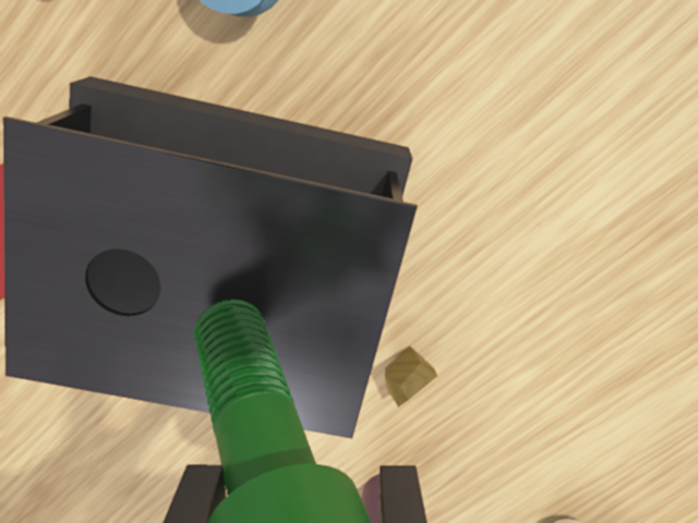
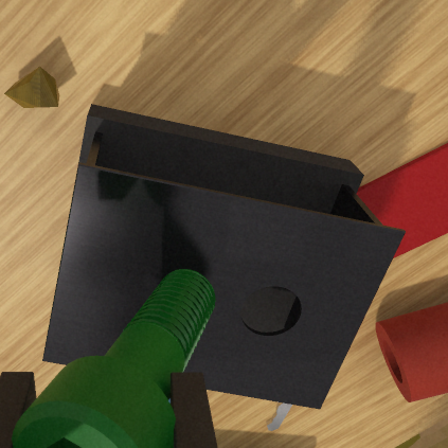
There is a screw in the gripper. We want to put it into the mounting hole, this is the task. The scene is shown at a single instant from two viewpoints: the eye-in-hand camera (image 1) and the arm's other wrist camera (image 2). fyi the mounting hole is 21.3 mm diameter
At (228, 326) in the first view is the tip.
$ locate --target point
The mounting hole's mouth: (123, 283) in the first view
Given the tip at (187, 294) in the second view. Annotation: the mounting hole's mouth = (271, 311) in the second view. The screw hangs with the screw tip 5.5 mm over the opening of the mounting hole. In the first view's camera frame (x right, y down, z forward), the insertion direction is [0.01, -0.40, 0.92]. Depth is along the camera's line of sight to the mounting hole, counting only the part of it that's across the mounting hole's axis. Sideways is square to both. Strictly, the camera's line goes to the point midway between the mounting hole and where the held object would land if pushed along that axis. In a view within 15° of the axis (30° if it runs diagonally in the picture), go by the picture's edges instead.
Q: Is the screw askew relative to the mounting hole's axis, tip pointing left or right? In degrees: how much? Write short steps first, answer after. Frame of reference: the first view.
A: Tip at (228, 326)
50 mm back along its center line: (268, 463)
If it were straight, that would be at (183, 447)
The difference has a component of 83.2 px right
At about 4.65 px/mm, that's 83.2 / 4.65 = 17.9 mm
Its rear end leans asin(17.9 / 50) = 21° that way, so its tip points left
=> Left, 21°
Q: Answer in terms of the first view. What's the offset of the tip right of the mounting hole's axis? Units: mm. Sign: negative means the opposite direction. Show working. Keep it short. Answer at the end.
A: Tip at (228, 326), mounting hole at (123, 283)
Gap along the axis ≈ 5.5 mm
Pushed straight in, it lands at (232, 317)
Its miss has a component of 111.8 px right
Scale that way ≈ 3.56 px/mm
Offset = 111.8 / 3.56 = 31.4 mm
=> 31.4
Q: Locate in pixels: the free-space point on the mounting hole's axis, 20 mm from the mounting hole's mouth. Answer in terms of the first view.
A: (95, 317)
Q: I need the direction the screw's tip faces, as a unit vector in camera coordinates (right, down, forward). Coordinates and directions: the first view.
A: [-0.33, -0.51, 0.80]
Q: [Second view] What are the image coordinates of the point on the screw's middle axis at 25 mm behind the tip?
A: (164, 331)
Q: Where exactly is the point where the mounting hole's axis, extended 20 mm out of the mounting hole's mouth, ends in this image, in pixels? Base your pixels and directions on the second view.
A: (284, 350)
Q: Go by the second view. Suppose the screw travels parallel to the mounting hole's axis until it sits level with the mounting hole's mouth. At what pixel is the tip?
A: (186, 285)
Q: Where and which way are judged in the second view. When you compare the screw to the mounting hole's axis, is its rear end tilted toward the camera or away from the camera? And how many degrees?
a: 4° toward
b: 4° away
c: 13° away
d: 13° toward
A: d
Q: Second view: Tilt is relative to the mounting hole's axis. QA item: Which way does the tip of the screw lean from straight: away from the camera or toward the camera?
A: The tip leans 13° away from the camera.
